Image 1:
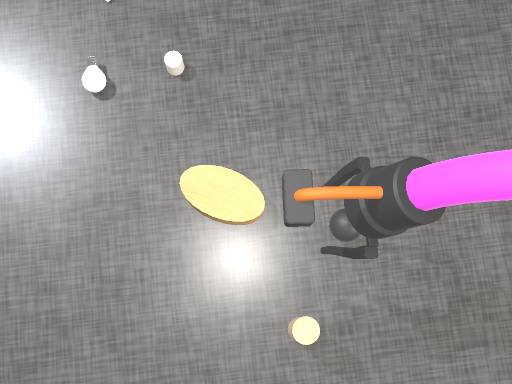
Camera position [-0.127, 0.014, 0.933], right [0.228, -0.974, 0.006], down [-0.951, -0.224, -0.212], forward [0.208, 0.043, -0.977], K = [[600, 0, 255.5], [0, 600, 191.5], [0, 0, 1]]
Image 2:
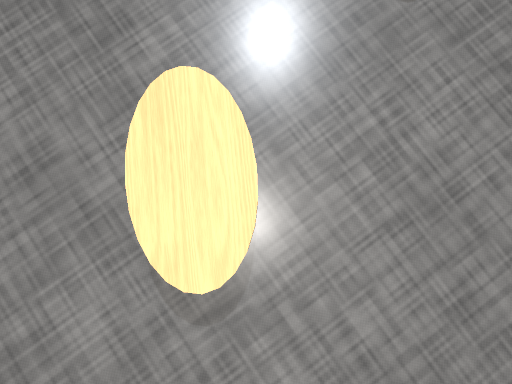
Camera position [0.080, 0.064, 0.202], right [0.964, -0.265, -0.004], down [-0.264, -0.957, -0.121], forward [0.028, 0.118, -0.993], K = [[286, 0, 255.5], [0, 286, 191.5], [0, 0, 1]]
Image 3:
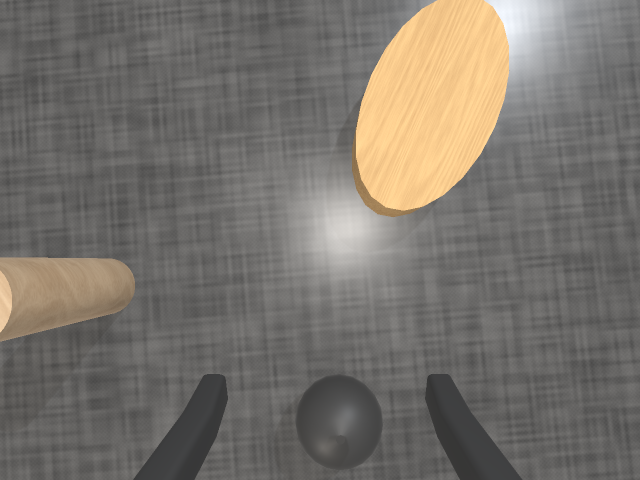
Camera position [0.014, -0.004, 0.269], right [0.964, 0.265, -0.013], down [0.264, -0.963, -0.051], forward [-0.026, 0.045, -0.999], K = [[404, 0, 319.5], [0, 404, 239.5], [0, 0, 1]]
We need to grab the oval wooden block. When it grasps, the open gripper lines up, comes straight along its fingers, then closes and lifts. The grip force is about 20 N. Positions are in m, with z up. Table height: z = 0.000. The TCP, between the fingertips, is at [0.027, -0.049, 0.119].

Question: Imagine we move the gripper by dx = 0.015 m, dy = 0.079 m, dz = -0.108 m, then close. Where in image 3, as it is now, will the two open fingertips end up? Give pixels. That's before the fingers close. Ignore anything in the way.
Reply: [324, 221] and [438, 221]

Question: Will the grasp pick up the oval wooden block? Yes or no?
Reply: No
